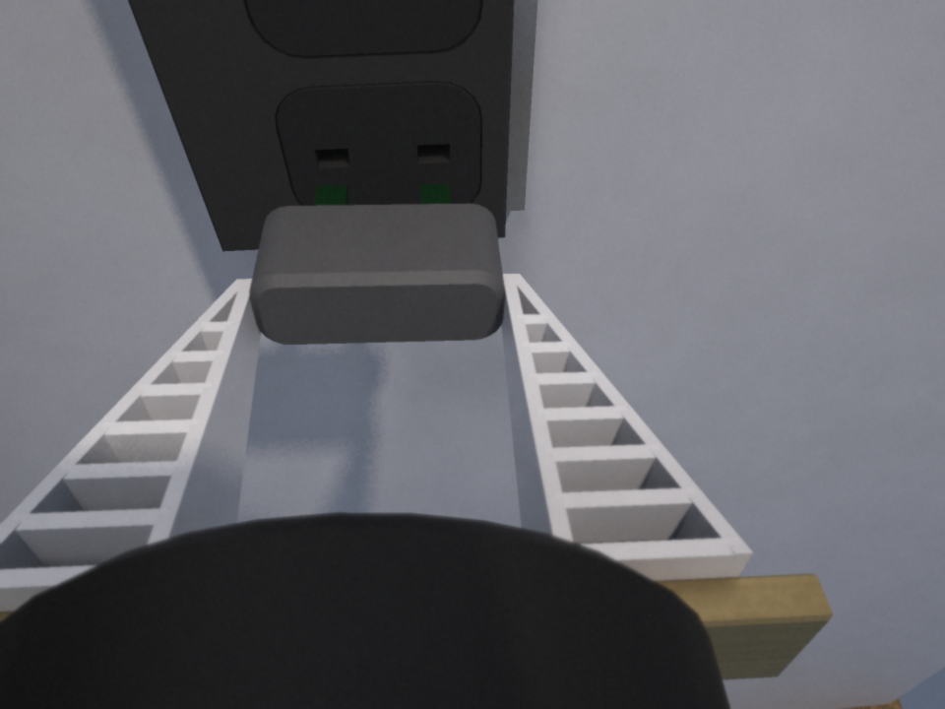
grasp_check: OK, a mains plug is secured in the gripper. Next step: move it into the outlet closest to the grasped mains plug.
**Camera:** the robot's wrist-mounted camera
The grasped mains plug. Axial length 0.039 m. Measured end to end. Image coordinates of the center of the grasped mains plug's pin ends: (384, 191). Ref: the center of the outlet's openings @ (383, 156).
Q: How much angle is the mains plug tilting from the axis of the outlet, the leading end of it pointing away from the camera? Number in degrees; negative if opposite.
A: 4.8

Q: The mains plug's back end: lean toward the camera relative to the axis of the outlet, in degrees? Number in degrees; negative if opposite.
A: 4.8

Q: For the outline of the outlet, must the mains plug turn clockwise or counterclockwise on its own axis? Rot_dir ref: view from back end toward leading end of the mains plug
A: counterclockwise

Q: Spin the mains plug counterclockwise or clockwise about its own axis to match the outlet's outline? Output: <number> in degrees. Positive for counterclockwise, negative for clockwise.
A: 2.3

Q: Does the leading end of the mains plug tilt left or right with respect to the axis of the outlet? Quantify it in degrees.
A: 0.6° right

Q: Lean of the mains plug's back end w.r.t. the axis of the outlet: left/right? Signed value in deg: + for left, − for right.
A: 0.6

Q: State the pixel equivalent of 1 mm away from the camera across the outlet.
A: 3.8

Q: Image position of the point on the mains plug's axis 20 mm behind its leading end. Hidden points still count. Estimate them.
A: (382, 249)

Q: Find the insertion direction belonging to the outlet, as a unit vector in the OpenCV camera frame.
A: [-0.06, -0.78, 0.62]

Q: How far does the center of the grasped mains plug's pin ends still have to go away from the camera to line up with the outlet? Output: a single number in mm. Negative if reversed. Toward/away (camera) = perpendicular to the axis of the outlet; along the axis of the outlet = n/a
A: -4

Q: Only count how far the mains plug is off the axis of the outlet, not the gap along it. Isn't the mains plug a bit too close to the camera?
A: No

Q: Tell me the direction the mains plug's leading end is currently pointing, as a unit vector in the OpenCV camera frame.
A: [-0.06, -0.73, 0.68]

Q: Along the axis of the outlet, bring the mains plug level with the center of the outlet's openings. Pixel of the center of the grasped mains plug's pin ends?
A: (384, 172)

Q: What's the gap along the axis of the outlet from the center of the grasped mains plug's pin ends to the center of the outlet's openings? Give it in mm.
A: 7 mm

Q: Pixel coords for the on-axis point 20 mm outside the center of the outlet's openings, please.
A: (382, 217)
